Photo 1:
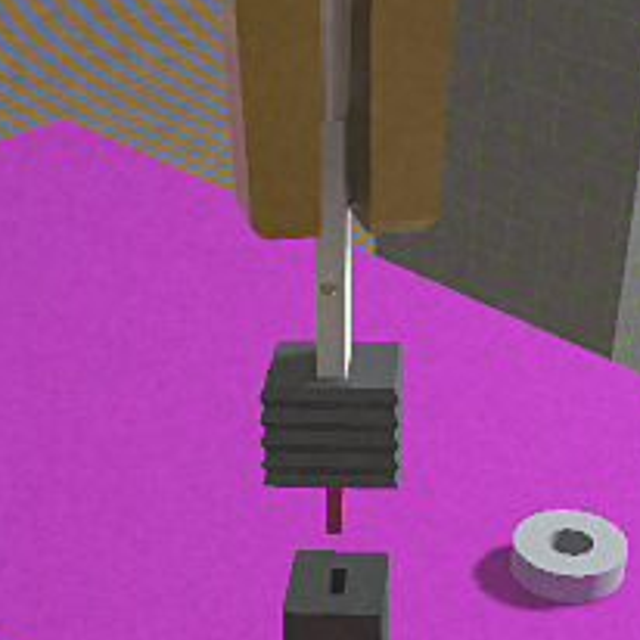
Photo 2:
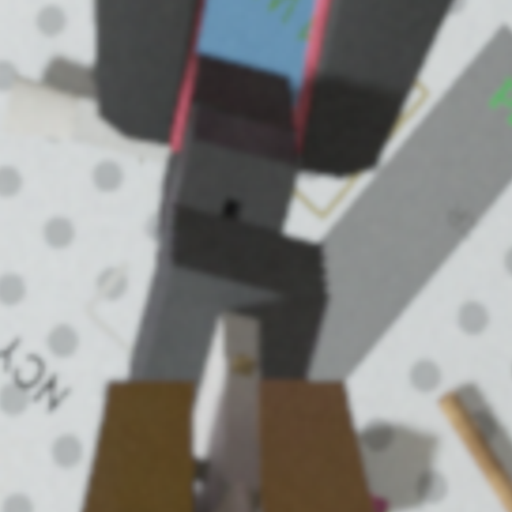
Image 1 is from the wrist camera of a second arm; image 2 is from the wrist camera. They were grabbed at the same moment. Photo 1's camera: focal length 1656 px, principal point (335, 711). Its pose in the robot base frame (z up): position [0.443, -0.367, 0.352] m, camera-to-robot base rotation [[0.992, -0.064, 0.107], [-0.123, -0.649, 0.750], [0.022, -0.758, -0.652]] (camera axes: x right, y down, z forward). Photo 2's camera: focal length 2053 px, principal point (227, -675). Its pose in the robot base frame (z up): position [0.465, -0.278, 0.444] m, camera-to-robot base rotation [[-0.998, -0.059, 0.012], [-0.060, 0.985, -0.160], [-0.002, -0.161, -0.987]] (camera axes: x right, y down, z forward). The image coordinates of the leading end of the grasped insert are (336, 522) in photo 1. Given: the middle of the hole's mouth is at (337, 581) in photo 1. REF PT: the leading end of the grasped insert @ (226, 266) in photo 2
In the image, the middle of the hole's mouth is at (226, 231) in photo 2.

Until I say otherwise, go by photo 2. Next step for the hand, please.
It's lined up and straight, so guide it straight in.

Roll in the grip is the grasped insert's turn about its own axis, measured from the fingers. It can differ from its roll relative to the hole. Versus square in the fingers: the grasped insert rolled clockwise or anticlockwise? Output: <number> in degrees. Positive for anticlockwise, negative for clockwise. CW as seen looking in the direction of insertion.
-15.0

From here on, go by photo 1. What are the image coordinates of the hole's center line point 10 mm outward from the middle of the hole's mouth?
(336, 493)

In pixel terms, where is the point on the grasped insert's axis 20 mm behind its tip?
(334, 332)

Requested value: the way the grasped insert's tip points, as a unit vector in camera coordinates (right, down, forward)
[0.01, 0.85, 0.52]

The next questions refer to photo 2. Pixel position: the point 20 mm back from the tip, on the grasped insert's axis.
(226, 386)

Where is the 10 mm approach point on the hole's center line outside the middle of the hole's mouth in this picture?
(226, 283)

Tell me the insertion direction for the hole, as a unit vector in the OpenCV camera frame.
[0.00, 0.00, 1.00]

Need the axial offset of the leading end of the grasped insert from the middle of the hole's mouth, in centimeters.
0.67

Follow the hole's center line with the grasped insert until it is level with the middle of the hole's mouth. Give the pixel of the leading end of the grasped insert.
(226, 231)

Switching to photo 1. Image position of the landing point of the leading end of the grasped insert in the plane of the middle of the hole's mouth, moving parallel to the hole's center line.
(337, 581)
